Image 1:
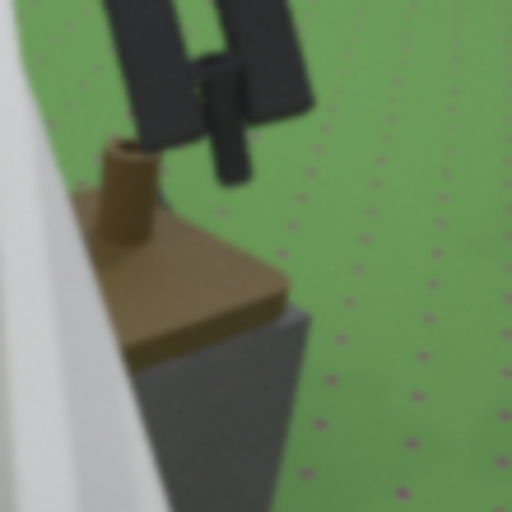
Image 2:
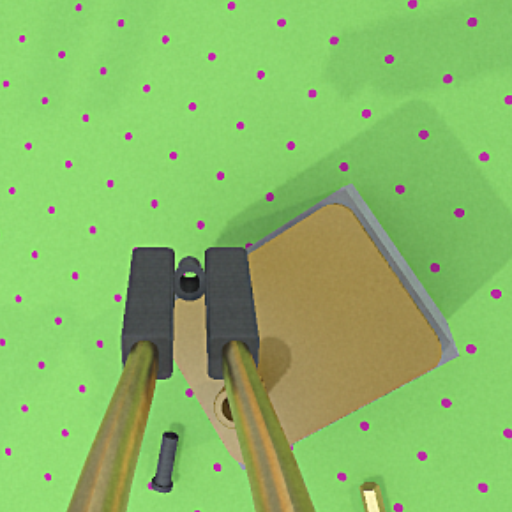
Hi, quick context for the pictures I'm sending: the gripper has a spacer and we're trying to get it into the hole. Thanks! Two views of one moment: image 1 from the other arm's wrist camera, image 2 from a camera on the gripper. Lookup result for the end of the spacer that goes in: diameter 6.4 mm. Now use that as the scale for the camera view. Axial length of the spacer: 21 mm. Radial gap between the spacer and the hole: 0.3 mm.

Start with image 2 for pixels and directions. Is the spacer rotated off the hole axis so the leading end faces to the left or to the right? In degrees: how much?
left, 17°

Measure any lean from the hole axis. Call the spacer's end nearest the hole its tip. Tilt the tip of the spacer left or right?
Right

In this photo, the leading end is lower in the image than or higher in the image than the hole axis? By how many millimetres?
higher, 40.4 mm

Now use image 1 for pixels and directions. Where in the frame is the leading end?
(235, 178)

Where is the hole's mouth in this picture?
(133, 147)

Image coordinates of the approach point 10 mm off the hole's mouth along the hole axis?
(139, 97)

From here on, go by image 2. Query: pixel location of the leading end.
(189, 268)

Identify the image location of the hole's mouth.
(233, 409)

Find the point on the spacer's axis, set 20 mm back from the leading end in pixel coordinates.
(189, 281)

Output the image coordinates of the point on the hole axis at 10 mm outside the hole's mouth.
(224, 422)

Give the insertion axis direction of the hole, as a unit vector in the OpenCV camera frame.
[0.32, 0.02, 0.95]

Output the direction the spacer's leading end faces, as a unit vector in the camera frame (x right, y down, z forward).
[0.02, 0.01, 1.00]

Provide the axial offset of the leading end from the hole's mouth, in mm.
11.3 mm

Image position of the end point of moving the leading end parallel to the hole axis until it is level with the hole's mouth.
(201, 262)

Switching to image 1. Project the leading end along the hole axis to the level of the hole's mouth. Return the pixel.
(225, 241)

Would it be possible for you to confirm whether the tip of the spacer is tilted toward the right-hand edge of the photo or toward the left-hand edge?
It is tilted toward the right-hand edge.

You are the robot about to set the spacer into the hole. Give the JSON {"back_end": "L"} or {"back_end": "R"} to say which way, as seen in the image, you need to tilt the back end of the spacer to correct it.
{"back_end": "R"}
